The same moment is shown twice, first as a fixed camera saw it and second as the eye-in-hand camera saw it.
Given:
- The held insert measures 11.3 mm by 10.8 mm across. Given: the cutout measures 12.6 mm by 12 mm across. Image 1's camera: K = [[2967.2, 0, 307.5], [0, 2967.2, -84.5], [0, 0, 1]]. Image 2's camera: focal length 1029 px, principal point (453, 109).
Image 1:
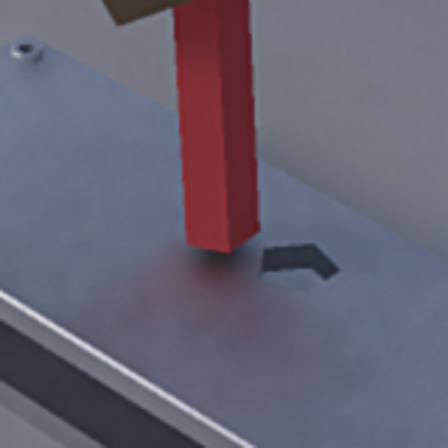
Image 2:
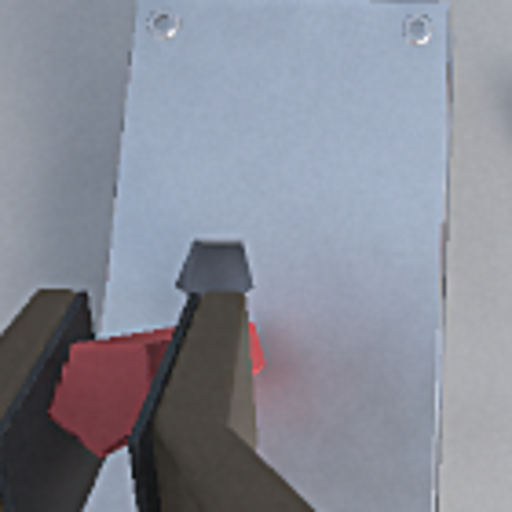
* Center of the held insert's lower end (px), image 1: (220, 233)
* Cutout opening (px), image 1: (296, 266)
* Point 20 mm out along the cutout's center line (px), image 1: (303, 154)
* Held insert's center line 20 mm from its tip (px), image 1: (214, 120)
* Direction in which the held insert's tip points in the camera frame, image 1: [0.03, 0.88, 0.47]
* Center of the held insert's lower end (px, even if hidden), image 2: (230, 352)
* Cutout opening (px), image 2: (215, 273)
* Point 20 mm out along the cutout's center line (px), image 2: (179, 261)
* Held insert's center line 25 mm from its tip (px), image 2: (190, 366)
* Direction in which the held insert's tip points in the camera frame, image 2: [-0.01, 0.16, 0.99]
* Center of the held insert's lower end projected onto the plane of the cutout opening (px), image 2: (232, 352)
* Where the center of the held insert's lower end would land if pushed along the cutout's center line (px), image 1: (220, 243)
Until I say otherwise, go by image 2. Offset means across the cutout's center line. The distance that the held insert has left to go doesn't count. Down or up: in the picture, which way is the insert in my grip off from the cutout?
down
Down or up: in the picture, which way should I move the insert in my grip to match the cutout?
up
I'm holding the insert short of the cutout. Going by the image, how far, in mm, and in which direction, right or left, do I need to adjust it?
3 mm, left
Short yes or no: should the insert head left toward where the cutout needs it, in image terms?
Yes
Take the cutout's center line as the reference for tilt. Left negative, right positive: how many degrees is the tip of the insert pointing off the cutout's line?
-2°
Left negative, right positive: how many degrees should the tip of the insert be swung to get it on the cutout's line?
2°
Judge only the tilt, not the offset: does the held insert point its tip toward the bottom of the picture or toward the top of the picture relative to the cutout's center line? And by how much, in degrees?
Up, 4°
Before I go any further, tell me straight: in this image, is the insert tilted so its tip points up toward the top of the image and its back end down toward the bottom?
Yes
